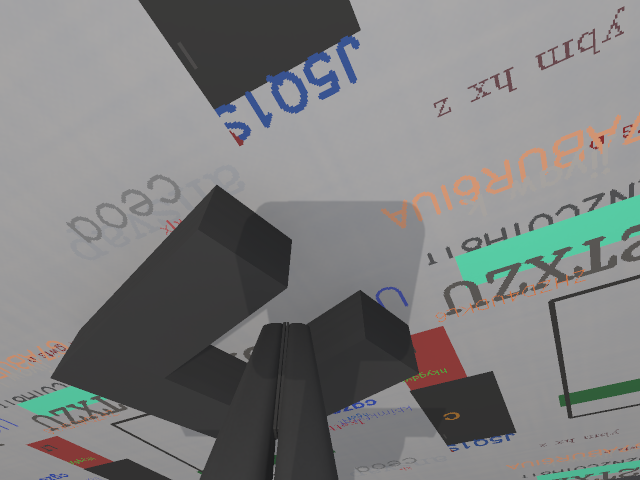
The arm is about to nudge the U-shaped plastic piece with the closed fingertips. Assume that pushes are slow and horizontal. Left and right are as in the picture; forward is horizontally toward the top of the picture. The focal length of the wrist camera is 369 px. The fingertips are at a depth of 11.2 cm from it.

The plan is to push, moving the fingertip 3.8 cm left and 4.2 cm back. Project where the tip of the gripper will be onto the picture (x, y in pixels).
(190, 396)

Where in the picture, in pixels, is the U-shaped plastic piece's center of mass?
(230, 355)

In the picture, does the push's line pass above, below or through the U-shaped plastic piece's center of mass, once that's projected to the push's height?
Through it

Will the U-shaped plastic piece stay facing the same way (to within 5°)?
Yes
